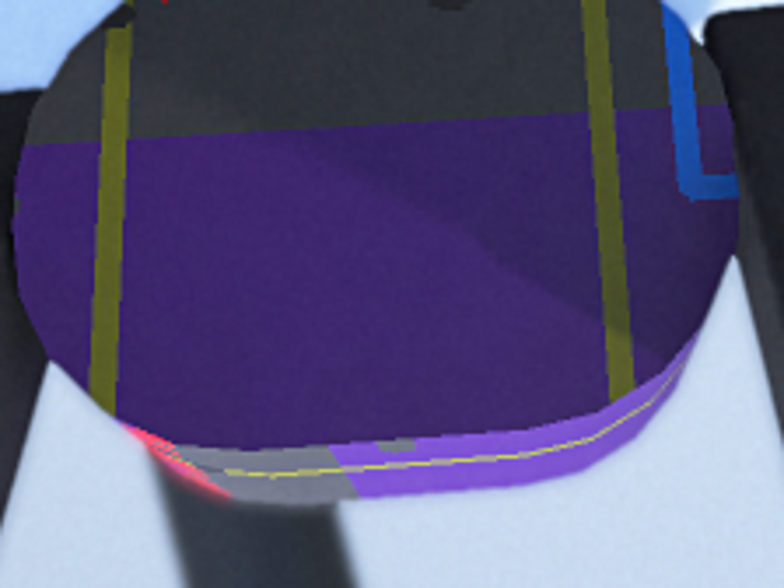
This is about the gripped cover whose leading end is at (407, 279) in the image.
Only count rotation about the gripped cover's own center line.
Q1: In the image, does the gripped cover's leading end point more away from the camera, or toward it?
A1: away

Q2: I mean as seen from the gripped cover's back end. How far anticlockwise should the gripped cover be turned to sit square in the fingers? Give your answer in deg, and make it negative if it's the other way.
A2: 2

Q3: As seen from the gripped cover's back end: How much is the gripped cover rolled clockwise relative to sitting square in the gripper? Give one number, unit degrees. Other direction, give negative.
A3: 2

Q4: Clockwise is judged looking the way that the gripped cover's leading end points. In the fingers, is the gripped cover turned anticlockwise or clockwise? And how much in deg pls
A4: 2° clockwise

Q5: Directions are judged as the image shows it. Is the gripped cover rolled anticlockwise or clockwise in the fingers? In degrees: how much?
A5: 2° clockwise
